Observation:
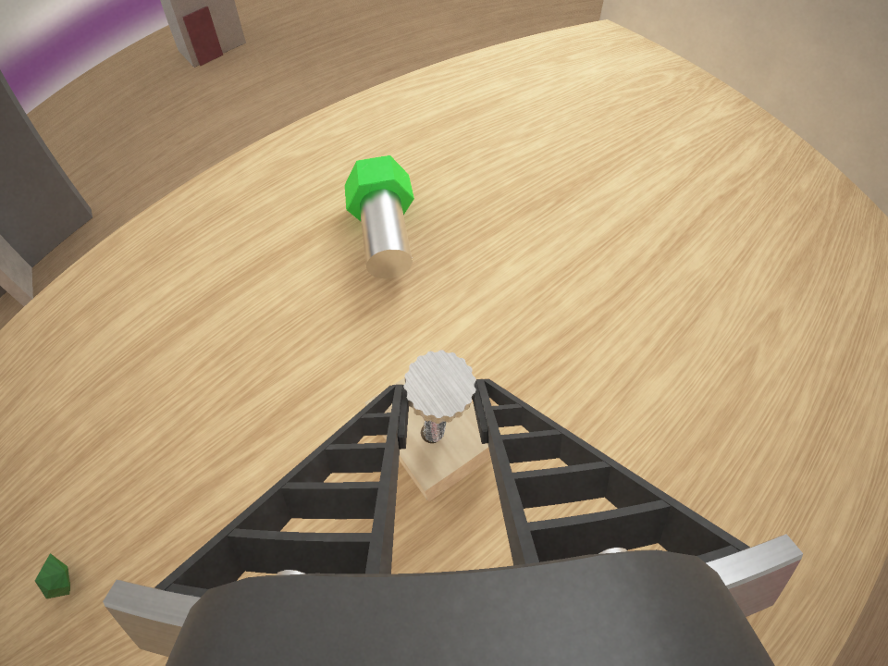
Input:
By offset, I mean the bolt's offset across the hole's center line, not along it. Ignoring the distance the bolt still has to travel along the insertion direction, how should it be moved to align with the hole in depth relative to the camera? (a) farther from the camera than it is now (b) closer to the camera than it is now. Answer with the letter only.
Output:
a
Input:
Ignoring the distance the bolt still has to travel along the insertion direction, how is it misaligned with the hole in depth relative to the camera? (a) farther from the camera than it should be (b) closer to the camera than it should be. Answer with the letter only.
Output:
b
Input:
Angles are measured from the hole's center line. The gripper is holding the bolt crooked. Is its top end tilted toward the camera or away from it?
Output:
toward
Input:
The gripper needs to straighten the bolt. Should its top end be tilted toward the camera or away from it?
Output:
away
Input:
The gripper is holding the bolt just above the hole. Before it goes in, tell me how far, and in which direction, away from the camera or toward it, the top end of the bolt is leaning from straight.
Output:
2 degrees, toward the camera
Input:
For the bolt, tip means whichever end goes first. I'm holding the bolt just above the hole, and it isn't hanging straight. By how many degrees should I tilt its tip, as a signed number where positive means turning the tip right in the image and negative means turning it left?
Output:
3°
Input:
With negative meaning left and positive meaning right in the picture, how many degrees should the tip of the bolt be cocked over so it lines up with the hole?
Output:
3°
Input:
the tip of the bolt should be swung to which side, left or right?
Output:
right
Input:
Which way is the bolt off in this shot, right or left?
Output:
It's off to the right.
